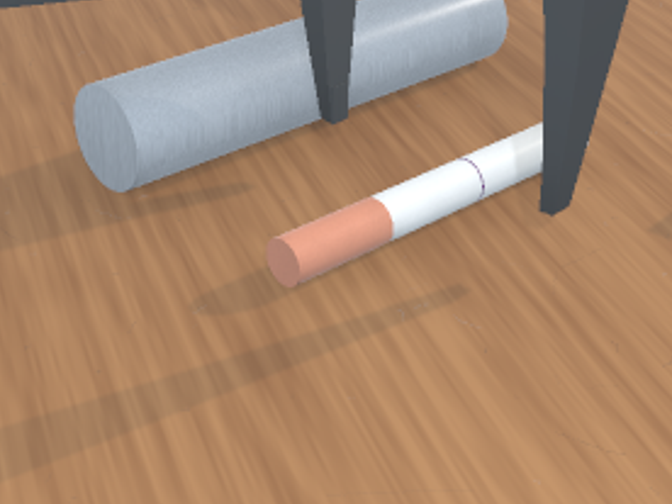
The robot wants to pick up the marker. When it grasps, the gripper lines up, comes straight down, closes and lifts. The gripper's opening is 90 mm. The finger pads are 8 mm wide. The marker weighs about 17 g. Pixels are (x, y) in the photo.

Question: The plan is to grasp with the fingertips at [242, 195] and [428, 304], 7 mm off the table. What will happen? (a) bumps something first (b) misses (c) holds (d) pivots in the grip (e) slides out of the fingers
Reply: c
